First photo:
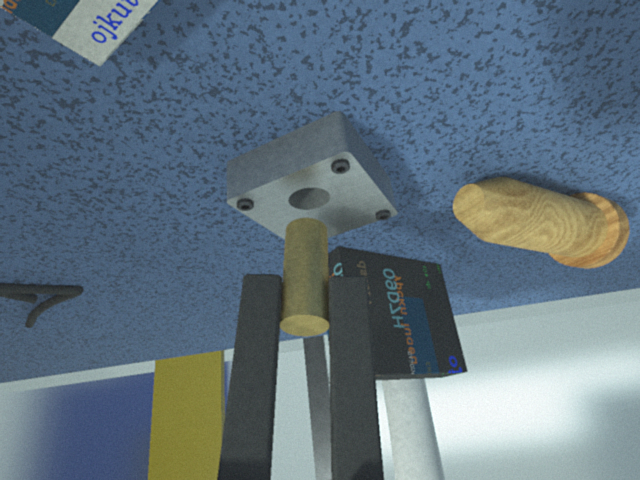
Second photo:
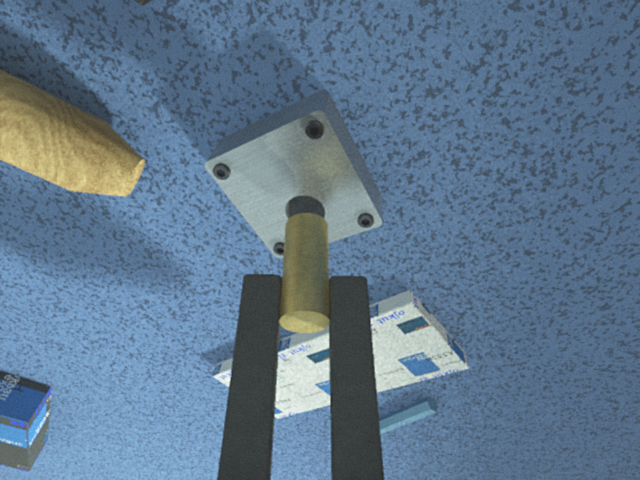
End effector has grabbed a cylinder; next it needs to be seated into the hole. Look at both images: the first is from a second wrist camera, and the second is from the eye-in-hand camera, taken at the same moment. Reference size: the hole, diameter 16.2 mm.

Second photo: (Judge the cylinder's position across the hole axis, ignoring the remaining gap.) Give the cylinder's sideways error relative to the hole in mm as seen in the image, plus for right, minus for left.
+1.8 mm
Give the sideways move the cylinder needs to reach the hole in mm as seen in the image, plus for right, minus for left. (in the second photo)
-1.8 mm
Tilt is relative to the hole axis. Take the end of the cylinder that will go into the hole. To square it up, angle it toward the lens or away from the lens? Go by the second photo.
Away from the lens
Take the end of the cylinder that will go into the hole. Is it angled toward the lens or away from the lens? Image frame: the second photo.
Toward the lens
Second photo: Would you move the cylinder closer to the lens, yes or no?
No
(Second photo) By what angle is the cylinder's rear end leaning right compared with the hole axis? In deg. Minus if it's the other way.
+8
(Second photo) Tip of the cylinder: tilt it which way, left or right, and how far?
8° to the right
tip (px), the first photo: (306, 231)
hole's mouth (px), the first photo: (309, 199)
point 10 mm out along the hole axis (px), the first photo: (312, 222)
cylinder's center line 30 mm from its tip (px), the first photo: (305, 302)
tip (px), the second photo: (306, 226)
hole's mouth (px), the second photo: (305, 211)
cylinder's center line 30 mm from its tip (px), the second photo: (305, 298)
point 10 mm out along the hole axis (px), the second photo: (301, 228)
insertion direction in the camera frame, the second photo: [0.11, -0.66, 0.74]
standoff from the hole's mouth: 12.2 mm
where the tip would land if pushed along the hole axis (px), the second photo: (310, 206)
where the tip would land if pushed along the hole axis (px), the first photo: (303, 203)
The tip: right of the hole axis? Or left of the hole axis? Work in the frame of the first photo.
left
